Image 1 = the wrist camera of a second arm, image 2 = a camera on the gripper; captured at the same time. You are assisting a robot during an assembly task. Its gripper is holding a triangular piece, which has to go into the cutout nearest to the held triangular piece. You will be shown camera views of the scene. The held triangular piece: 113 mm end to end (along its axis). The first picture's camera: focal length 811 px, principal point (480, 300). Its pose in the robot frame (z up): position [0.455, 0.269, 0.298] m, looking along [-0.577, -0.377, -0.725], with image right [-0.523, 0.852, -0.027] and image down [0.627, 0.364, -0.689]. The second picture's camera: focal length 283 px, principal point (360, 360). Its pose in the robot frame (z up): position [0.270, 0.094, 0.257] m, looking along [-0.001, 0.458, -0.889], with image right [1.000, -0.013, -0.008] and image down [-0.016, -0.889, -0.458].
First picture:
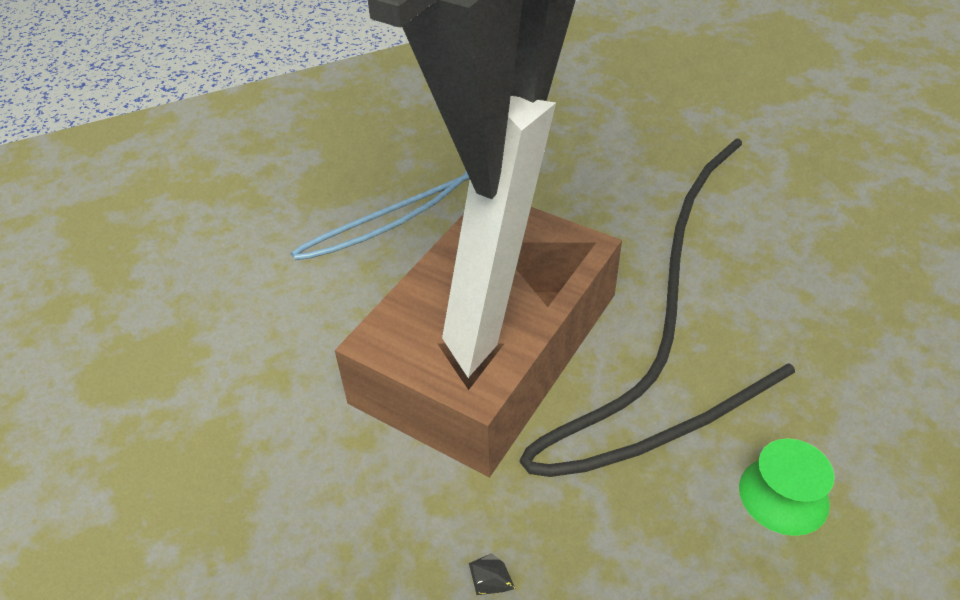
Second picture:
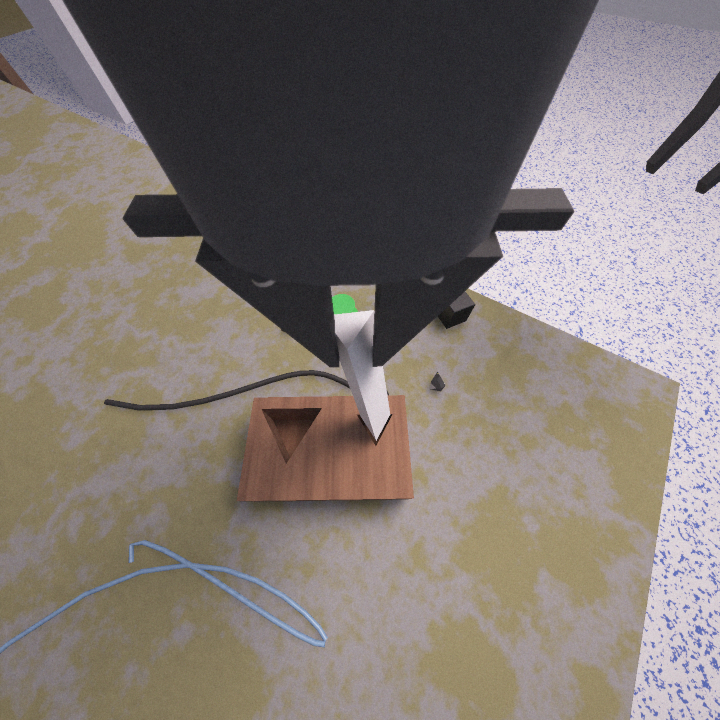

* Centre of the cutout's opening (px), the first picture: (470, 358)
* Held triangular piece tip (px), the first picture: (469, 353)
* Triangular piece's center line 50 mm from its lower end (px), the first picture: (488, 260)
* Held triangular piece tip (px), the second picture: (375, 423)
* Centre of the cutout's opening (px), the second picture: (375, 424)
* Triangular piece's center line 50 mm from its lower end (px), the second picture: (367, 392)
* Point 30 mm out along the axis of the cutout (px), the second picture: (376, 413)
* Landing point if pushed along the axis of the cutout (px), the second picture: (375, 424)
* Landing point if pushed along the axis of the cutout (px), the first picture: (469, 359)

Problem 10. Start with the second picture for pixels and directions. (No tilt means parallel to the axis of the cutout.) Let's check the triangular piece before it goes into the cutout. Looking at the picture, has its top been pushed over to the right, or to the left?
Left

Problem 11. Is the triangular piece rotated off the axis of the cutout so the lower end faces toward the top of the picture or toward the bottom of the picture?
Down

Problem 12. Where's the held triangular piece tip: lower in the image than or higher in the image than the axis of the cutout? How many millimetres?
0 mm

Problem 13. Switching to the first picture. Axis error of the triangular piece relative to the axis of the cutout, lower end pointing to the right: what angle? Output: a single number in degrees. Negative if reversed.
-10

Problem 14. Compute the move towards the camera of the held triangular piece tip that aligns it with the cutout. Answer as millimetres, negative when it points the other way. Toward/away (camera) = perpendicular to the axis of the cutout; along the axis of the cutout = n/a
0
